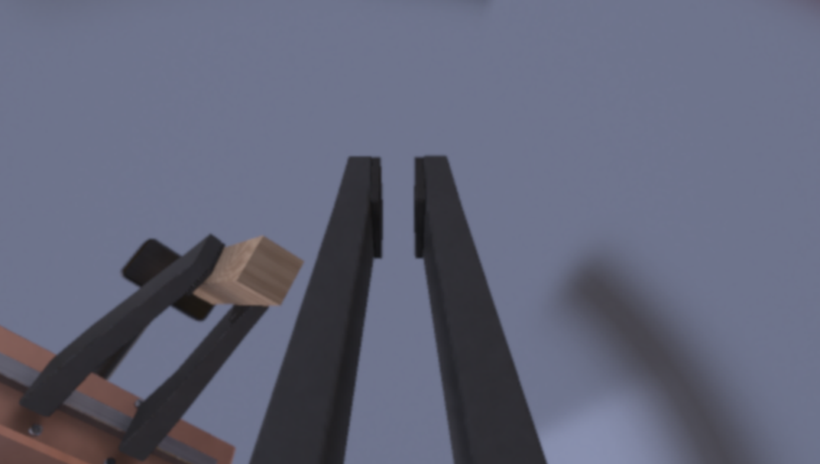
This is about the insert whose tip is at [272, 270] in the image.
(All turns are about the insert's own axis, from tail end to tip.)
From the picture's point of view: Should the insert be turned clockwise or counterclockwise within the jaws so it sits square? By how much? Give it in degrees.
4° clockwise
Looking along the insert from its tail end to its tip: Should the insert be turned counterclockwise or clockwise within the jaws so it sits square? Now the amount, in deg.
4° counterclockwise
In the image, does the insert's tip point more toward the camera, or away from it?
toward
